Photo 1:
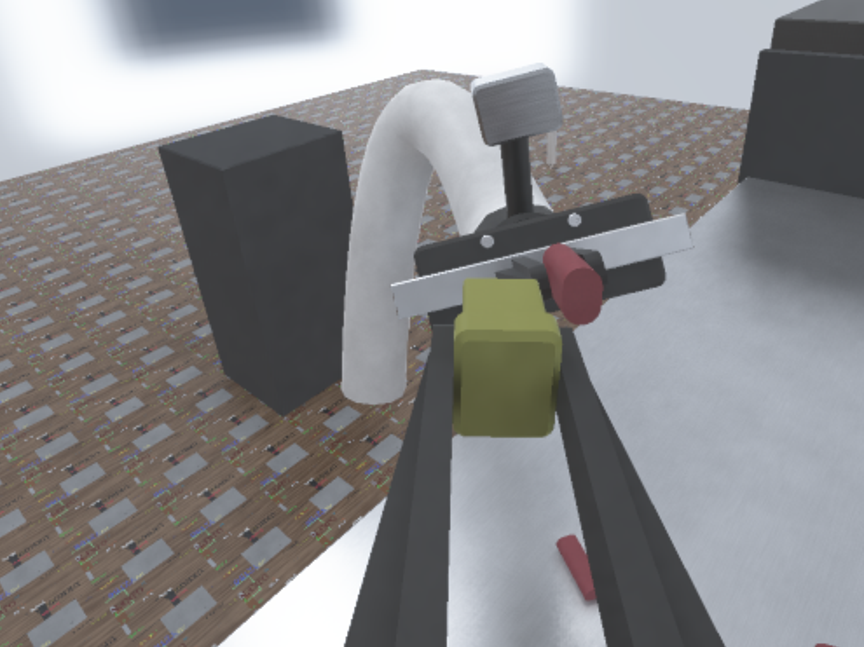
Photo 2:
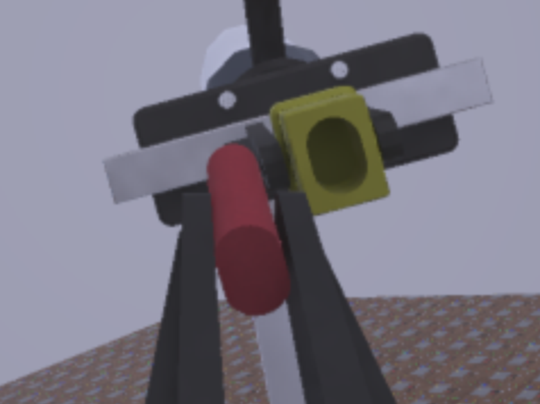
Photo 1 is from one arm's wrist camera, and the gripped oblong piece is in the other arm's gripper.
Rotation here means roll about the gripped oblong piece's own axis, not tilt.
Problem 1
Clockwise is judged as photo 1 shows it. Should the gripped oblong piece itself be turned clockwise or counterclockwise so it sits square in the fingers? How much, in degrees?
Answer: 15° counterclockwise

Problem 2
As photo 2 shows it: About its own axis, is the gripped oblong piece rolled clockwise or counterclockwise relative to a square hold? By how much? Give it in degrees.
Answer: 15° counterclockwise

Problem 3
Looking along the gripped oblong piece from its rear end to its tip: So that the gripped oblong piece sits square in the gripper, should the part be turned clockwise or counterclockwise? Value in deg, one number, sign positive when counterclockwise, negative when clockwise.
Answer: -15

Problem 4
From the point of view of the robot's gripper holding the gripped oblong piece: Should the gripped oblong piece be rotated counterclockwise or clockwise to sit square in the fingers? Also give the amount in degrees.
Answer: 15° clockwise
